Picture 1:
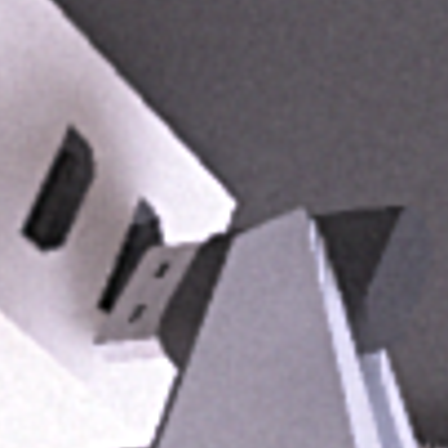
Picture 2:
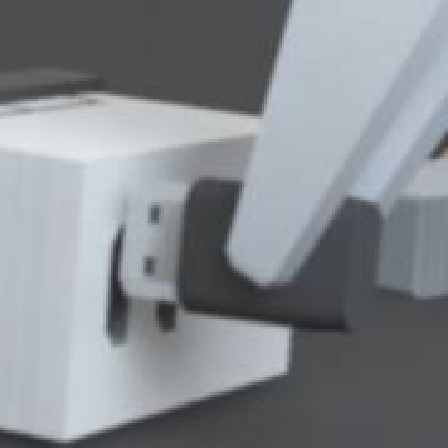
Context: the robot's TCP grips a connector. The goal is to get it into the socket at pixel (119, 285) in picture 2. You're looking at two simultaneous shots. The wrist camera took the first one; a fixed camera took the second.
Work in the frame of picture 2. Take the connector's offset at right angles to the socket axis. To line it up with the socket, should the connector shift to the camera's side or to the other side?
the other side
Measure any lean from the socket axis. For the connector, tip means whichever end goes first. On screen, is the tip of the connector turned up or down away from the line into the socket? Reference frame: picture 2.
down
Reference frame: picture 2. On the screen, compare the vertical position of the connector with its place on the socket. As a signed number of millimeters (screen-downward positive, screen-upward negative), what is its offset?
-6.0 mm
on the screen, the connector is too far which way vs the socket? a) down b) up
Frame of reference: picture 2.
b
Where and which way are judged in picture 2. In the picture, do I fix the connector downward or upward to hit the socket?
Fix it downward in the picture.
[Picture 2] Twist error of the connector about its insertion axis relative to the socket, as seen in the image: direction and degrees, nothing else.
clockwise 7°
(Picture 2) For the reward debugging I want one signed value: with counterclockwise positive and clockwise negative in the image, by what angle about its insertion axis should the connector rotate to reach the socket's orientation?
7°
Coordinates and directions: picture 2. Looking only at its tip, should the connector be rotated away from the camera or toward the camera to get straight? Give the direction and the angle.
Toward the camera, 5°
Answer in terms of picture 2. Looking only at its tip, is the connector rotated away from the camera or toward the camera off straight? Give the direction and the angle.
Away from the camera, 5°
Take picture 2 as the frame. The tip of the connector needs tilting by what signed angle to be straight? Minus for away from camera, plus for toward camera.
+5°
